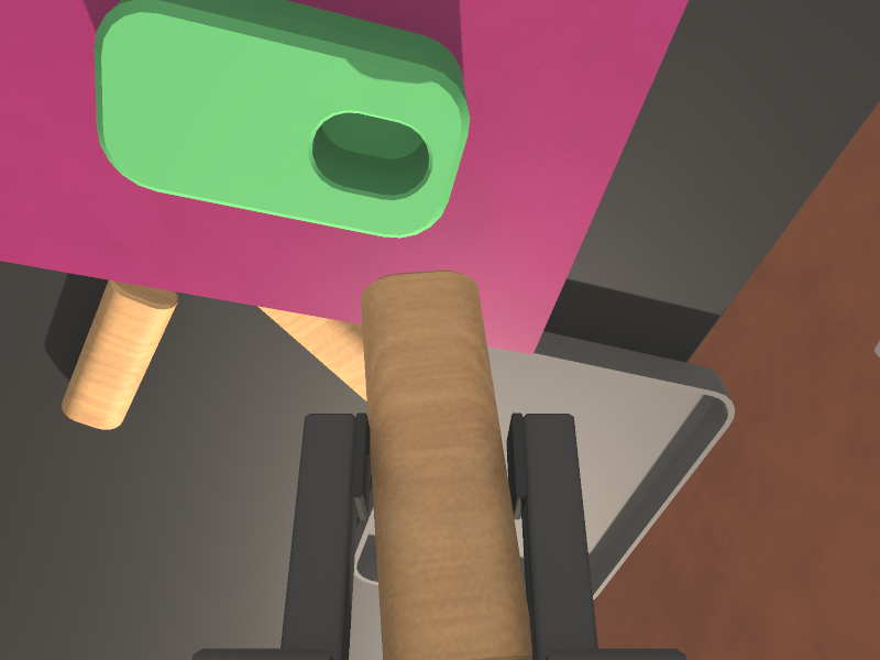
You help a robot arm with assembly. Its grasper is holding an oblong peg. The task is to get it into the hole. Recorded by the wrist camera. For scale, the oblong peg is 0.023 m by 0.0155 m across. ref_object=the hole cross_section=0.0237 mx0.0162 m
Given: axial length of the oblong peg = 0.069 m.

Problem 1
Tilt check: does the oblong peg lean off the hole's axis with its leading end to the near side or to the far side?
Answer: near side
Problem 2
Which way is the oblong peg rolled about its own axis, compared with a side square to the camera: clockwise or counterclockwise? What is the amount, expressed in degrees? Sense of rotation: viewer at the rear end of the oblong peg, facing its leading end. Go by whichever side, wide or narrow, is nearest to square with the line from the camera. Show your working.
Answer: Across its leading end, its midline runs from (367,294) to (471,287)
Square to the camera, that would run from (367,296) to (471,285)
So it's rolled about 4° clockwise
So: clockwise, 4°
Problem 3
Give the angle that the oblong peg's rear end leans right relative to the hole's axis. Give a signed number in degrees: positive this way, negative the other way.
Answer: 5
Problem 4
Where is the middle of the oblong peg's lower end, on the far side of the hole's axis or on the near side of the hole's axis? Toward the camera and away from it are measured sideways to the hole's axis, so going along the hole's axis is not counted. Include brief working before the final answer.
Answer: Leading end at (419,290), hole at (371,157)
Gap along the axis ≈ 21.0 mm
Pushed straight in, it lands at (417,234)
Its miss has a component of 75.8 px to the far side
Scale that way ≈ 4.28 px/mm
Offset = 75.8 / 4.28 = 17.7 mm
So: far side
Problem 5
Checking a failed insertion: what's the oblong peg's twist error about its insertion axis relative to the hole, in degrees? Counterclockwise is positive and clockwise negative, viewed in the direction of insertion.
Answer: 15°
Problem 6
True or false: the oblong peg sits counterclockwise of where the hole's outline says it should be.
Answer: True.
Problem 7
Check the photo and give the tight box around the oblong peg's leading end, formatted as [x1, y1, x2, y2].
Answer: [366, 270, 471, 309]
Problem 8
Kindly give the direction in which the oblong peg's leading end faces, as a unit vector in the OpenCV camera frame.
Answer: [-0.10, -0.87, 0.49]
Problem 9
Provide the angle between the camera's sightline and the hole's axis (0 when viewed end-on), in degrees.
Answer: 26°
